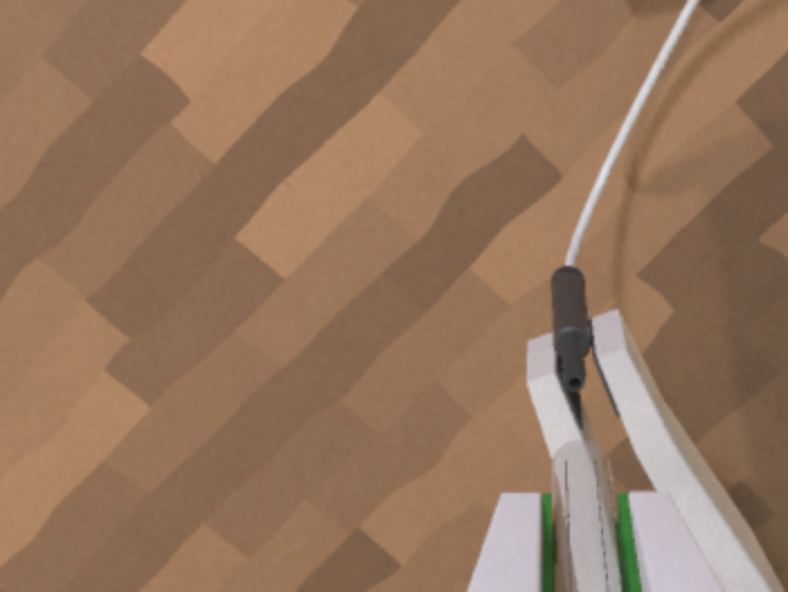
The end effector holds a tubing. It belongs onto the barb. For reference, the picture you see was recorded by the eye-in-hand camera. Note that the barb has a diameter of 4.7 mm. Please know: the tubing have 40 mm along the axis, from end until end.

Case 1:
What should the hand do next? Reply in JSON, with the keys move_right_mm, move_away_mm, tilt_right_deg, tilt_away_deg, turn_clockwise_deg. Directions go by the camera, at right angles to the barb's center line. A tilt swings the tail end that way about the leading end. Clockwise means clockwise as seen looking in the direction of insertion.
{"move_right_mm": 0.0, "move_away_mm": 0.0, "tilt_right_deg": 0, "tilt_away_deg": 0, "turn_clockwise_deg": 0}
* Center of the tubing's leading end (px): (580, 465)
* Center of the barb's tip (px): (574, 383)
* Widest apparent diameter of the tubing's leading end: 59 px
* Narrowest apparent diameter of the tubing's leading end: 52 px
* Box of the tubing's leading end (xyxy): [551, 438, 610, 491]
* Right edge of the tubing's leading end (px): (610, 463)
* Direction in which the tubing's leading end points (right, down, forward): [0.01, -0.24, 0.97]
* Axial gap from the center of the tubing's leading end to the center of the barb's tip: 29 mm
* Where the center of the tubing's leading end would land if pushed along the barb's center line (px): (574, 383)
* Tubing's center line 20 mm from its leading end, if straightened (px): (585, 542)
